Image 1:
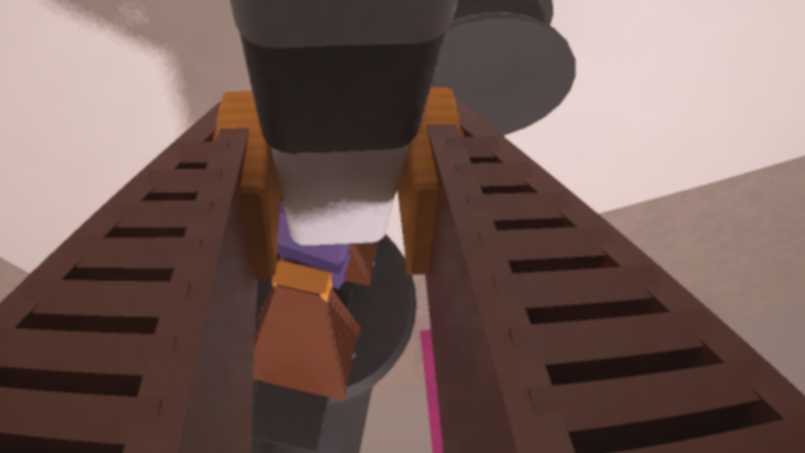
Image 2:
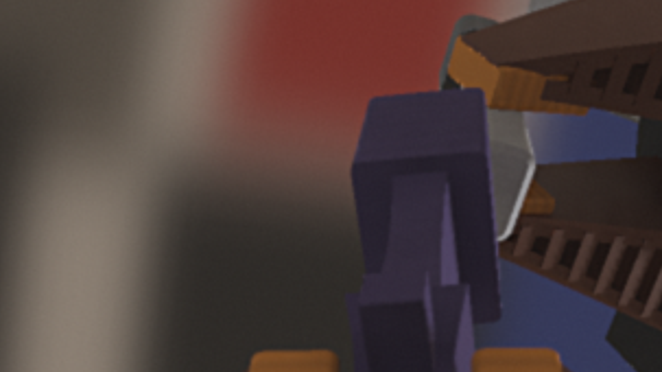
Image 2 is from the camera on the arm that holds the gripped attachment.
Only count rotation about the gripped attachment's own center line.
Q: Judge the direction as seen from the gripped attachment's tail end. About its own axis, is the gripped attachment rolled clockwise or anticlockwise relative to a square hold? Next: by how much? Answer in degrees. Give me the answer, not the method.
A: Anticlockwise, 7 degrees

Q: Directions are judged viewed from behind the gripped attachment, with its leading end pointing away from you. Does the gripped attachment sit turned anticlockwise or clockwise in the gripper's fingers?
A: Anticlockwise

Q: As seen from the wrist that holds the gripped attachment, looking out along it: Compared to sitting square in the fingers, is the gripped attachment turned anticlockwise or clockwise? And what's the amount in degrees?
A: Anticlockwise, 7 degrees

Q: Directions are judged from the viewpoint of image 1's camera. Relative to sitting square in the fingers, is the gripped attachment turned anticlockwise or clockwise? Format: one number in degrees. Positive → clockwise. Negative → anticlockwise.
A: 7

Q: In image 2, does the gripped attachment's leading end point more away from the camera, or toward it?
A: Away
